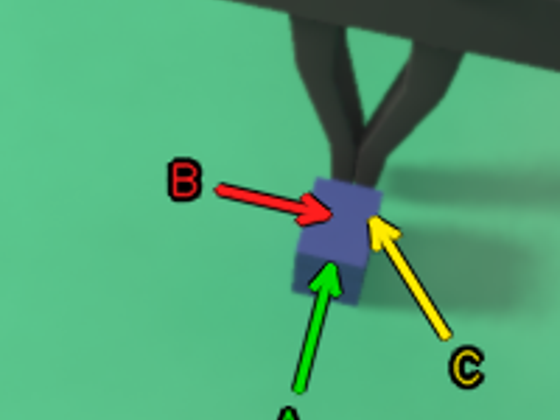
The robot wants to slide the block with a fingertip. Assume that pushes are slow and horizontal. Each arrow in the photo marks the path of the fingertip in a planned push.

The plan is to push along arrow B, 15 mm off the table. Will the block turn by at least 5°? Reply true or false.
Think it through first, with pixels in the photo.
The push goes from [220, 189] to [325, 214].
In the photo, it goes mostly right.
The center of mass is at [336, 242].
The push's line passes above the center of mass.
Pushing right, above the center of mass, turns it clockwise.
Answer: true
